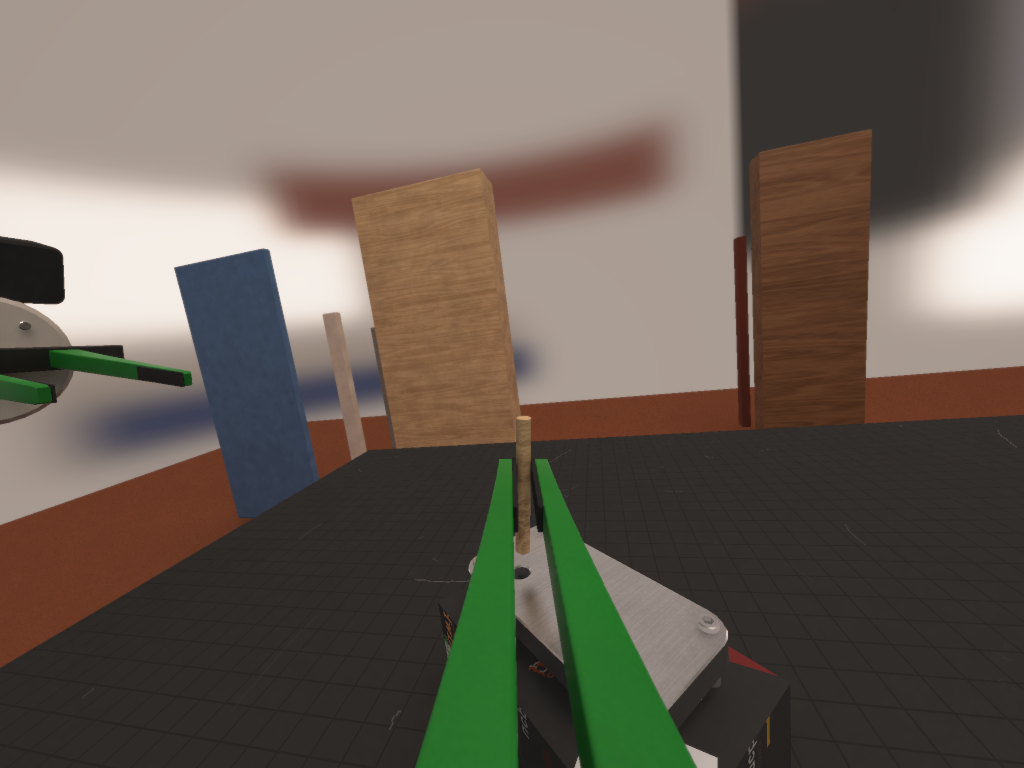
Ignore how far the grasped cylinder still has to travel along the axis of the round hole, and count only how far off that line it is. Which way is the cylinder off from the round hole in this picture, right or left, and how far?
Right, 1.8 mm
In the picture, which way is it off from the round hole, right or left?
right
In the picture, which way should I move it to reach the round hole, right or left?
left
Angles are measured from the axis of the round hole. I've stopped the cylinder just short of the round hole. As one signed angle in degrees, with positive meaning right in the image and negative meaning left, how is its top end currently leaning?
7°
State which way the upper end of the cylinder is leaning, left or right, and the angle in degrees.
Right, 7 degrees
